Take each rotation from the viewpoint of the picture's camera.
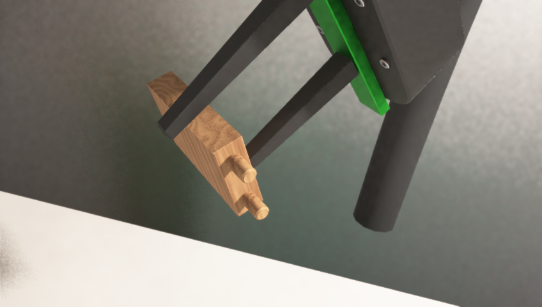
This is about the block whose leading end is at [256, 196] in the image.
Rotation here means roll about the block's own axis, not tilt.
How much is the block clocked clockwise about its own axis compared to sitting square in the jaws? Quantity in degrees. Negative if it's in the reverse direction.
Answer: 20

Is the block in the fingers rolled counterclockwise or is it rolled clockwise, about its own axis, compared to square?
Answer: Clockwise
